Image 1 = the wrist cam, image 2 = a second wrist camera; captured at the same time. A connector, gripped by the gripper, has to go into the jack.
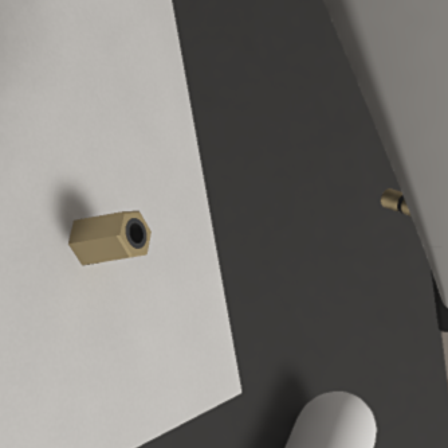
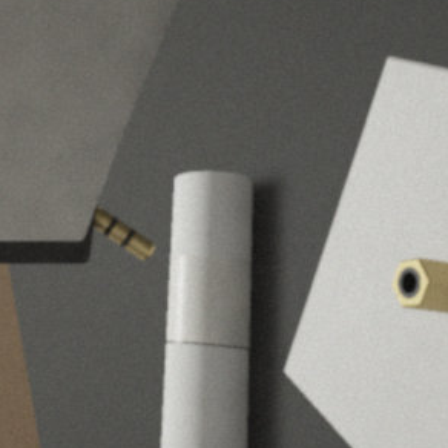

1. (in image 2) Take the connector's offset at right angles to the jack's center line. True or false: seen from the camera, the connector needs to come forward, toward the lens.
True
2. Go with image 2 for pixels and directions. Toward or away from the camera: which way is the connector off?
Away from the camera
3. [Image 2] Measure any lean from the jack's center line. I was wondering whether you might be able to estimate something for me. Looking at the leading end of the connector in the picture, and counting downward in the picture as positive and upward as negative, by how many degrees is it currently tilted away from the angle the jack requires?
+26°
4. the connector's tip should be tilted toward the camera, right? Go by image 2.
no
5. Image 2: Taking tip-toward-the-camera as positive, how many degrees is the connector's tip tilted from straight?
16 degrees
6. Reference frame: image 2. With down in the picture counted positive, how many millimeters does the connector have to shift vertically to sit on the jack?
-1.0 mm
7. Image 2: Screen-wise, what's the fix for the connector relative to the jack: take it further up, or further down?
Take it further up on the screen.
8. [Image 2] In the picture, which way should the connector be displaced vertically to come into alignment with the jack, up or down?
Up
